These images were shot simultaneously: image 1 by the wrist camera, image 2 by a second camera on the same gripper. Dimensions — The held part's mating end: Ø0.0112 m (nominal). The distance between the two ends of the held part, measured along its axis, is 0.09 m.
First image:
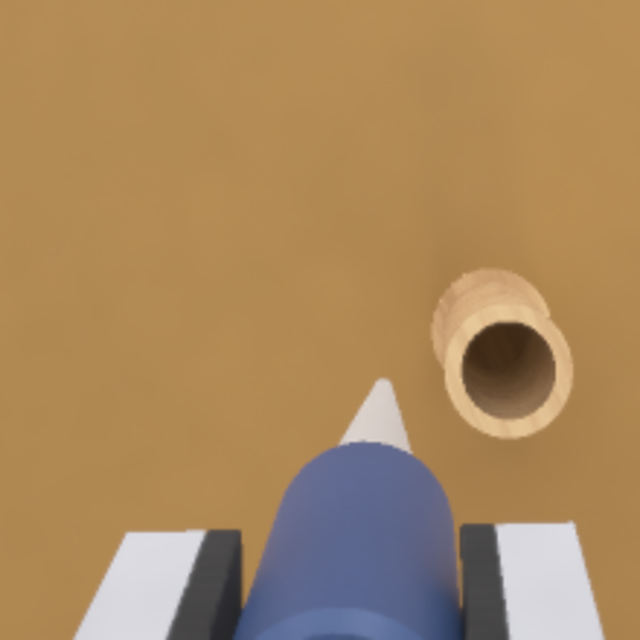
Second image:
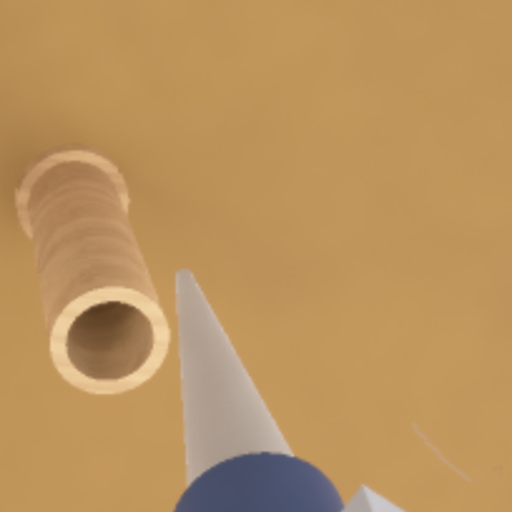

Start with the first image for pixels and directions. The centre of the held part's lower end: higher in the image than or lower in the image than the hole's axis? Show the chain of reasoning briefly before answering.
Tip at (383, 388), hole at (508, 370)
Gap along the axis ≈ 9.3 mm
Pushed straight in, it lands at (386, 378)
Its miss has a component of 8.3 px down in the image
Scale that way ≈ 7.89 px/mm
Offset = 8.3 / 7.89 = 1.1 mm
So: Lower

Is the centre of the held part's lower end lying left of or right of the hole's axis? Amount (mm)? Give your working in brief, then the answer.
Tip at (383, 388), hole at (508, 370)
Gap along the axis ≈ 9.3 mm
Pushed straight in, it lands at (386, 378)
Its miss has a component of 122.3 px left
Scale that way ≈ 7.52 px/mm
Offset = 122.3 / 7.52 = 16.3 mm
So: Left, 16.3 mm

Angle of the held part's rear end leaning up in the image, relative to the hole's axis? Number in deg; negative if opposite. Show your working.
Tip at (383, 388)
50 mm back along its center line: (366, 519)
If it were straight, that would be at (358, 468)
The difference has a component of 51.9 px down in the image
At about 12.33 px/mm, that's 51.9 / 12.33 = 4.2 mm
Its rear end leans asin(4.2 / 50) = 5° that way, so its tip points up in the image
So: -5

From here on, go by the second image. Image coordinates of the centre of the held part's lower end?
(183, 276)

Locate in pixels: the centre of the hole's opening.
(110, 341)

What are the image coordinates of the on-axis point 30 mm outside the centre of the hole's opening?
(143, 465)

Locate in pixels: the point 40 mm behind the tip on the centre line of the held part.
(231, 441)

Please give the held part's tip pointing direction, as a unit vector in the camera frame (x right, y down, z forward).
[-0.08, -0.29, 0.95]

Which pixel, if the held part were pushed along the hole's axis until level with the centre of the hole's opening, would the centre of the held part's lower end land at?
(171, 248)

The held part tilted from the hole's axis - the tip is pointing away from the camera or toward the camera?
Away

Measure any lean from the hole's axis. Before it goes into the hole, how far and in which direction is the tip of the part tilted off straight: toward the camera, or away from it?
3° away from the camera
